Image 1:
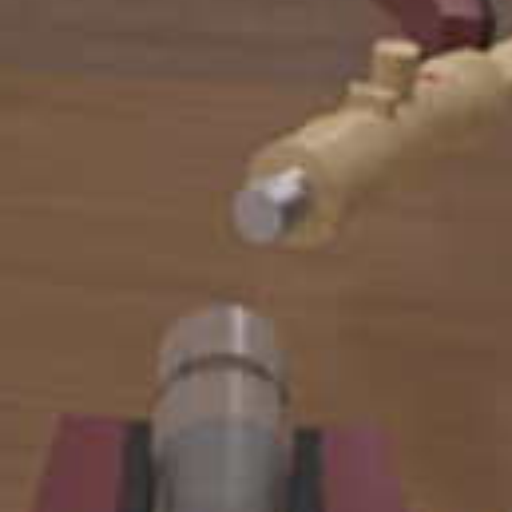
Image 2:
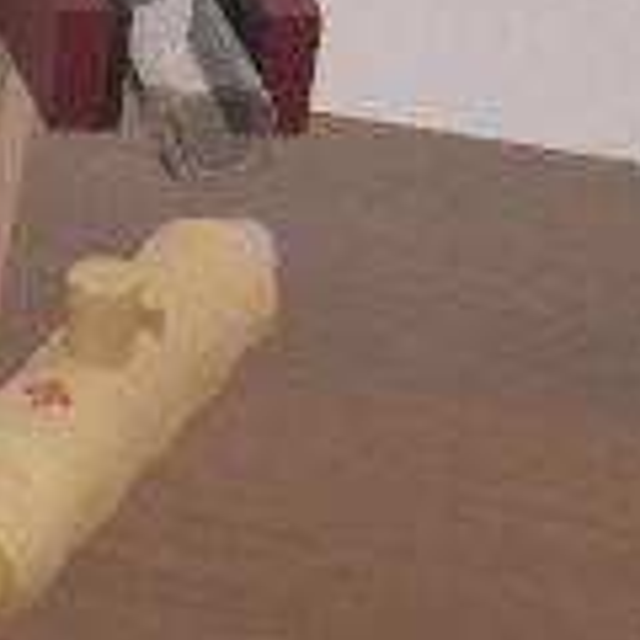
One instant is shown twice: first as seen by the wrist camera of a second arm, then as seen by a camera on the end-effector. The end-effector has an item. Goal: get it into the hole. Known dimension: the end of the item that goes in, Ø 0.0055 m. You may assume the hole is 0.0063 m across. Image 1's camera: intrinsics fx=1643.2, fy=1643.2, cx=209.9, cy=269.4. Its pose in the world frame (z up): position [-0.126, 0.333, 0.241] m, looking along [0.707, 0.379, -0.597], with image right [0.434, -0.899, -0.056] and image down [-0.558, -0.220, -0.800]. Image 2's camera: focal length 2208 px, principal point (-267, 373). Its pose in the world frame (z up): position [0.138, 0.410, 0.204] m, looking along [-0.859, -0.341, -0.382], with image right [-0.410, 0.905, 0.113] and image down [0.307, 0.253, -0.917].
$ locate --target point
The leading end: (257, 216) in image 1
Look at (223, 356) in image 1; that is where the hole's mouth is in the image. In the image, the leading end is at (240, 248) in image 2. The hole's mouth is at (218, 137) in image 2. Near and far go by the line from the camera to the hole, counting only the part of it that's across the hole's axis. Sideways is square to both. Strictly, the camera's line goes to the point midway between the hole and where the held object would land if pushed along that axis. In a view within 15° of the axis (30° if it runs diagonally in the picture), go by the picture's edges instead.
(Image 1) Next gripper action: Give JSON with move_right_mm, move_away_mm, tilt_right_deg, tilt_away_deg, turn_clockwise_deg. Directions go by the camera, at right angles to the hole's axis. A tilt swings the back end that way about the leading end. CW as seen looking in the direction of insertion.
{"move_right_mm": -2.8, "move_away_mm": 0.6, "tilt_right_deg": -33, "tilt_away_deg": -6, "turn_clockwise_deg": 0}
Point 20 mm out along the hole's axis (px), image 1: (226, 233)
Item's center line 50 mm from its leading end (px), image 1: (493, 79)
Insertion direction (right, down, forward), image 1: [-0.02, 0.51, -0.86]
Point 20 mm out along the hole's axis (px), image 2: (270, 245)
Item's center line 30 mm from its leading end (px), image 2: (54, 450)
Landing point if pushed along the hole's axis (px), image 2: (186, 129)
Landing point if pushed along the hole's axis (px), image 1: (258, 350)
